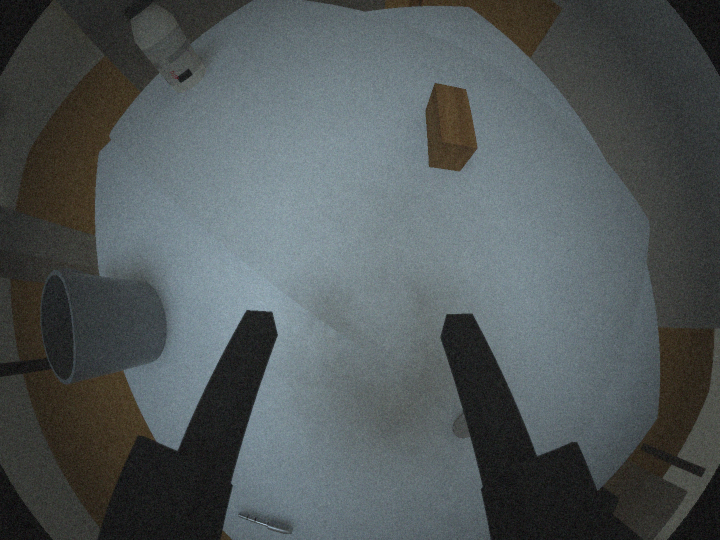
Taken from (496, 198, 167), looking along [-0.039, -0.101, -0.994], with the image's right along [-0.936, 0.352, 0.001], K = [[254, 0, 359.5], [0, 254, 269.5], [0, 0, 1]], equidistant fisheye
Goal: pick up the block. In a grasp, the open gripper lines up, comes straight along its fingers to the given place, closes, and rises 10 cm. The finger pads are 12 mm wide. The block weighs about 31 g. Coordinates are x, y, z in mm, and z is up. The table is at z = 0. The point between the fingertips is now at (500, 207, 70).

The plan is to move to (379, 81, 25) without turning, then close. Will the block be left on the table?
No

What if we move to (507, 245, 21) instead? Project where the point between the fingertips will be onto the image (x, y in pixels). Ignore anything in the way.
(369, 377)

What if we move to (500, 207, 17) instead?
(359, 314)

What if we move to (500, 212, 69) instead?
(363, 334)

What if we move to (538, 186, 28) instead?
(281, 302)
